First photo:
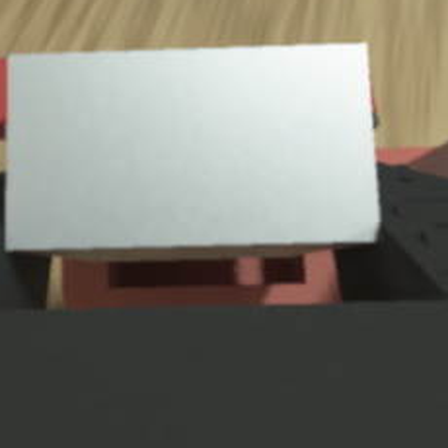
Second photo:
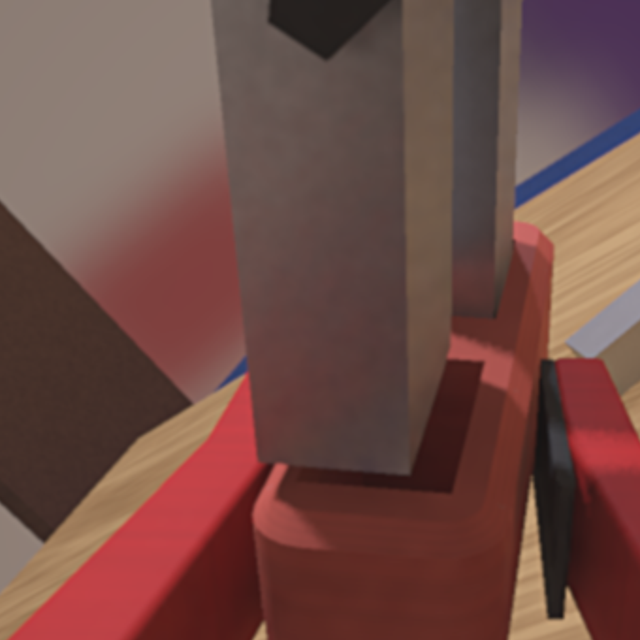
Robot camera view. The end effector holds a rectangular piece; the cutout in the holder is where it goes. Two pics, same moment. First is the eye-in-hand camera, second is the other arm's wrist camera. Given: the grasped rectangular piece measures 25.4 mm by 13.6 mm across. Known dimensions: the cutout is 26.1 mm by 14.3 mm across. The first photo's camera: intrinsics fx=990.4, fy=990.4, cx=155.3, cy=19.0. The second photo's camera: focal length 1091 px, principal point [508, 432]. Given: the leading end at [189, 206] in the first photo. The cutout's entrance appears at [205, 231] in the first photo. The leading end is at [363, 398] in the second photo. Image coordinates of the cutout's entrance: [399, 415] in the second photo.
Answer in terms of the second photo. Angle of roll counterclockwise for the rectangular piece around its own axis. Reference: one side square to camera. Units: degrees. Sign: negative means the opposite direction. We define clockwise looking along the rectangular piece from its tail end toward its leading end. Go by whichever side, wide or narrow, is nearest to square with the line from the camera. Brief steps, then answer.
Across its leading end, its midline runs from [295, 393] to [432, 403]
Square to the camera, that would run from [292, 400] to [433, 395]
So it's rolled about 13° clockwise
So: -13
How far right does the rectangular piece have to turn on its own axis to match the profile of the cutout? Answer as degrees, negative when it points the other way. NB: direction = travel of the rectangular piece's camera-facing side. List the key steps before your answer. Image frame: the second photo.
Across its leading end, its midline runs from [295, 393] to [432, 403]
Matched to the cutout, that would run from [295, 393] to [432, 403]
So it's rolled about 0°
So: 0
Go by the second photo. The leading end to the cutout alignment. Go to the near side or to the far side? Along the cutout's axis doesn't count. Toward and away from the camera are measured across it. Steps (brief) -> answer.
Leading end at [363, 398], cutout at [399, 415]
Gap along the axis ≈ 2.8 mm
Pushed straight in, it lands at [364, 422]
Its miss has a component of 6.5 px to the near side
Scale that way ≈ 5.1 px/mm
Offset = 6.5 / 5.1 = 1.3 mm
So: Far side
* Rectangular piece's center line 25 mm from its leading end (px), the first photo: [189, 190]
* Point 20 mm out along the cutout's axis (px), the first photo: [207, 223]
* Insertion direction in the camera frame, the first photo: [0.04, 0.25, 0.97]
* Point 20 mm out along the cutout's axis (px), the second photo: [395, 225]
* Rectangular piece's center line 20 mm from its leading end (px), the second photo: [355, 200]
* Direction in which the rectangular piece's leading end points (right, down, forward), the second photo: [-0.03, 0.86, 0.52]
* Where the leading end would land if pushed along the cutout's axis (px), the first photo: [189, 207]
